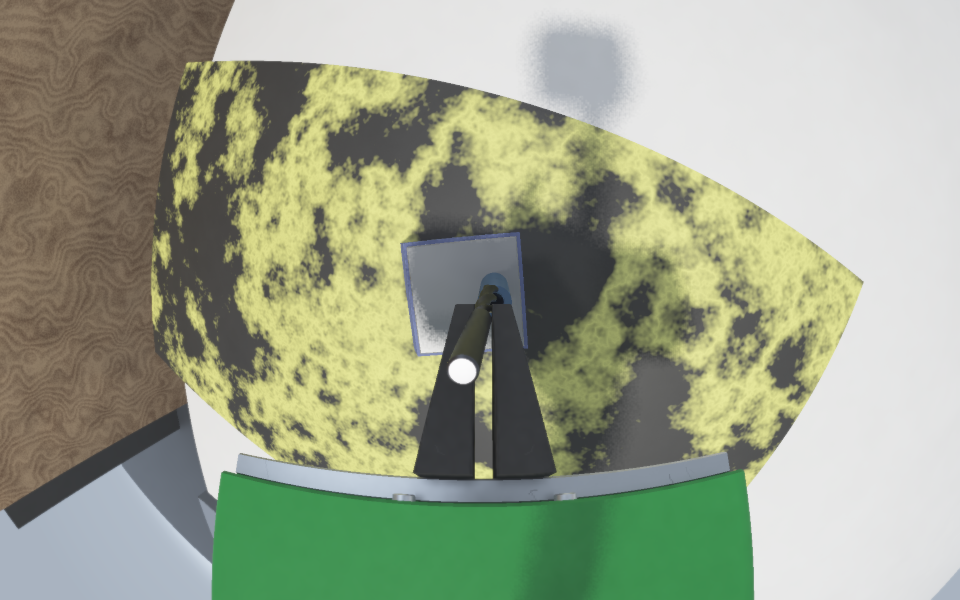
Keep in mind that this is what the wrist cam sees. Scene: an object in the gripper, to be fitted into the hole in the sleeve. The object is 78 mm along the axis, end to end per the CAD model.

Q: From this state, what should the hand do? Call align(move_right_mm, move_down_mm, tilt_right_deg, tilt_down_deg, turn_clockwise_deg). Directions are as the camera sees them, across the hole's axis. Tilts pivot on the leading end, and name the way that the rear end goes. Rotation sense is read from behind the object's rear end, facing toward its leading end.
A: align(1.5, 6.9, 3, -1, 0)
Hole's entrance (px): (494, 302)
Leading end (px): (490, 288)
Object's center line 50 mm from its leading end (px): (477, 326)
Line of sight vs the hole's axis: 12°
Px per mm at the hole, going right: 2.4
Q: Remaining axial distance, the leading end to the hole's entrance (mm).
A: Hard to tell from nearly end-on: about 0 to 12 mm. A look from the side would settle it.
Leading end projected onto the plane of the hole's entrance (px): (491, 285)
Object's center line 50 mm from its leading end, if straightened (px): (490, 323)
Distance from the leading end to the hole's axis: 7 mm
